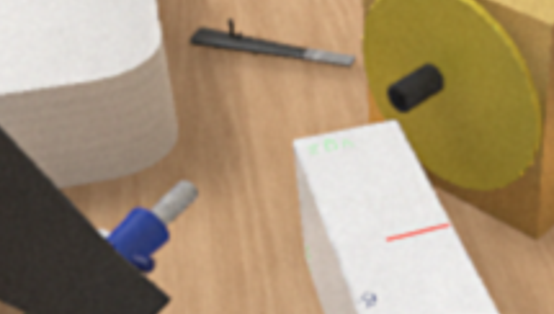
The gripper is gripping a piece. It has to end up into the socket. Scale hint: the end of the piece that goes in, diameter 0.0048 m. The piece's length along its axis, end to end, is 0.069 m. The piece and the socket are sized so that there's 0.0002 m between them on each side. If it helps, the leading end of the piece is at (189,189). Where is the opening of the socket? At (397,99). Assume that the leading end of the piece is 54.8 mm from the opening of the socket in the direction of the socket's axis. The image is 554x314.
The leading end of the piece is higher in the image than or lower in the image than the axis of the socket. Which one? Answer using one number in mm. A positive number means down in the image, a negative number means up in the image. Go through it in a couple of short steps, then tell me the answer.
Tip at (189,189), socket at (397,99)
Gap along the axis ≈ 54.8 mm
Pushed straight in, it lands at (381,76)
Its miss has a component of 28.0 px up in the image
Scale that way ≈ 4.23 px/mm
Offset = 28.0 / 4.23 = 6.6 mm
Answer: -6.6

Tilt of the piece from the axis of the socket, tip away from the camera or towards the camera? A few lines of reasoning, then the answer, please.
If it were straight, the piece would be seen about 66° from end-on
It's seen about 57° from end-on
Its rear end leans 66 - 57 = 9° towards the camera, so its tip points away from the camera
Answer: away

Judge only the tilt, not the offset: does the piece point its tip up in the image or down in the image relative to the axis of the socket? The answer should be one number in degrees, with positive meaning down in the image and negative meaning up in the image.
-11

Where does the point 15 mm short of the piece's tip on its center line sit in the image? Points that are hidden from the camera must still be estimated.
(137,237)

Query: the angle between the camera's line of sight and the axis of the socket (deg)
53°

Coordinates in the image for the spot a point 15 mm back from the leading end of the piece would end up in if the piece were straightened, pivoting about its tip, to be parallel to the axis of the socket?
(122,228)

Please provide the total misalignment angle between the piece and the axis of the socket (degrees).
15°
